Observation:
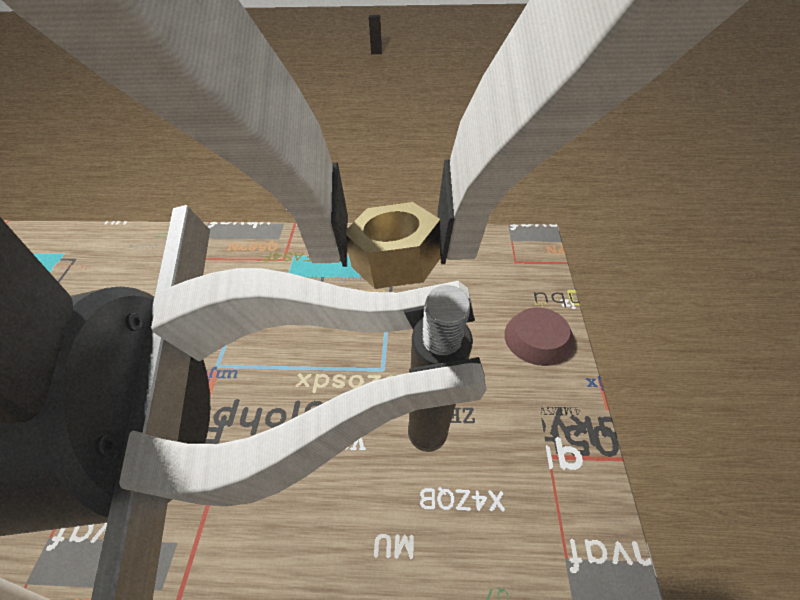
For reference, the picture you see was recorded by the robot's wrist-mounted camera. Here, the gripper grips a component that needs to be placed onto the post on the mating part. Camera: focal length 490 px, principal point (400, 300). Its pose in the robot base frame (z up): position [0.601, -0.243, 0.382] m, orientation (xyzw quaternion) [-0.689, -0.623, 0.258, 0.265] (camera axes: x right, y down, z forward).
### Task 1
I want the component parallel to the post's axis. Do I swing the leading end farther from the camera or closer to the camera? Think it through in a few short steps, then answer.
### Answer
Leading end at (397, 262)
10 mm back along its center line: (390, 218)
If it were straight, that would be at (396, 230)
The difference has a component of 13.5 px farther from the camera
At about 4.25 px/mm, that's 13.5 / 4.25 = 3.2 mm
Its back end leans asin(3.2 / 10) = 19° that way, so its leading end points closer to the camera
Final answer: farther

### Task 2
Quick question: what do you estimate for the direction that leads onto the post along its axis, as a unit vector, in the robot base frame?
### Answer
[-0.22, 0.00, -0.98]

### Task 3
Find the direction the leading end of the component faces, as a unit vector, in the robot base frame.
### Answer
[0.12, 0.09, -0.99]

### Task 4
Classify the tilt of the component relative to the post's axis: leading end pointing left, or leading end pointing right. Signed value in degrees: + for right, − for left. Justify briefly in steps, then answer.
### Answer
Leading end at (397, 262)
10 mm back along its center line: (390, 218)
If it were straight, that would be at (396, 230)
The difference has a component of 8.0 px left
At about 5.4 px/mm, that's 8.0 / 5.4 = 1.5 mm
Its back end leans asin(1.5 / 10) = 9° that way, so its leading end points right
Final answer: 9

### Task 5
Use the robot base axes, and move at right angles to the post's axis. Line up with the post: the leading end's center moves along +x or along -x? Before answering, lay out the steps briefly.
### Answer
Move right ≈ 11.0 mm, along [0.17, 0.98, -0.04]
Move farther from the camera ≈ -2.2 mm, along [-0.96, 0.17, 0.22]
x: 11.0 × 0.17 + -2.2 × -0.96 = 4.0 mm
Final answer: +x

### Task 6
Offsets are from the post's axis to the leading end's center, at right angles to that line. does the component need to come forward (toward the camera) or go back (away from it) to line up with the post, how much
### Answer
forward, 2.2 mm

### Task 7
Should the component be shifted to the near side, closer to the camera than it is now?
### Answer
Yes

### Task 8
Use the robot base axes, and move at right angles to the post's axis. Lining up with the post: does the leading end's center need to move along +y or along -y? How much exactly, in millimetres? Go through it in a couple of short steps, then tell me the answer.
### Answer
Move right ≈ 11.0 mm, along [0.17, 0.98, -0.04]
Move farther from the camera ≈ -2.2 mm, along [-0.96, 0.17, 0.22]
y: 11.0 × 0.98 + -2.2 × 0.17 = 10.4 mm
Final answer: 10.4 mm +y
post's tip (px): (447, 302)
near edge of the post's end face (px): (447, 322)
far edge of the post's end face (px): (448, 284)
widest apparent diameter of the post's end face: 45 px
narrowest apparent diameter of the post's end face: 38 px
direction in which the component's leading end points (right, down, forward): [0.13, 0.76, 0.64]
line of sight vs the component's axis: 55 degrees
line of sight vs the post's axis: 31 degrees
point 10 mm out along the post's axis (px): (451, 277)
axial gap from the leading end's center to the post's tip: 10.9 mm
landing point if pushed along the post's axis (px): (397, 290)
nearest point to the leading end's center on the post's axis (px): (452, 275)
